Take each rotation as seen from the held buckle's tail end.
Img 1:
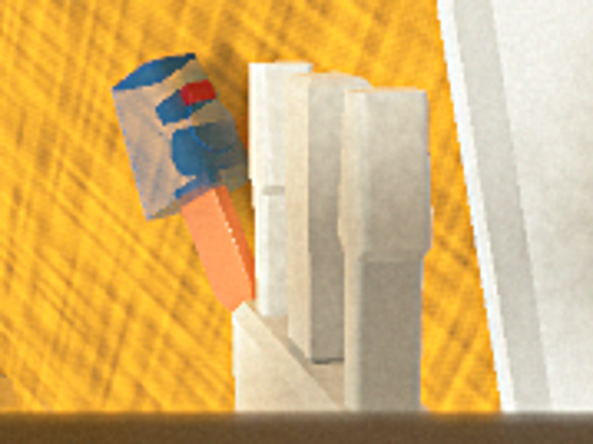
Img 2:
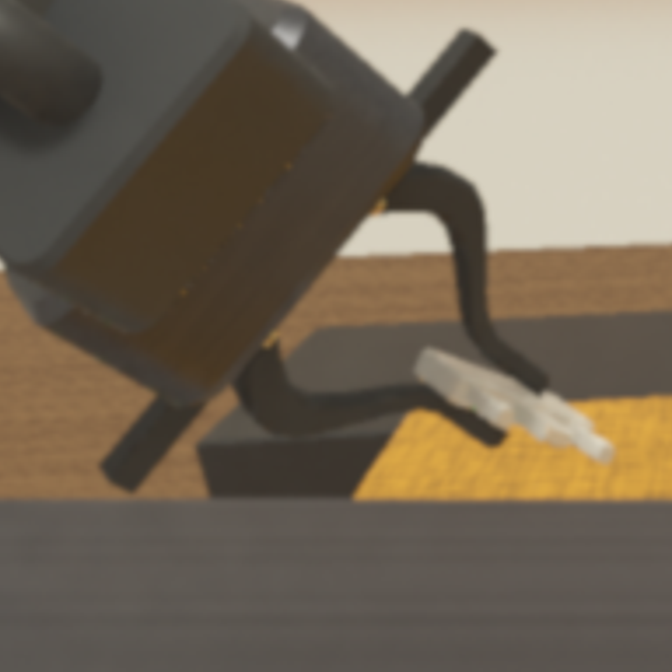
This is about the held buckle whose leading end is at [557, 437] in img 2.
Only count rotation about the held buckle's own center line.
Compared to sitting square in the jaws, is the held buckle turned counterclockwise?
No

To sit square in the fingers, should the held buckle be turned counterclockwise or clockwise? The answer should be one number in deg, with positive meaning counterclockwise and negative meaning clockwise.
15.0
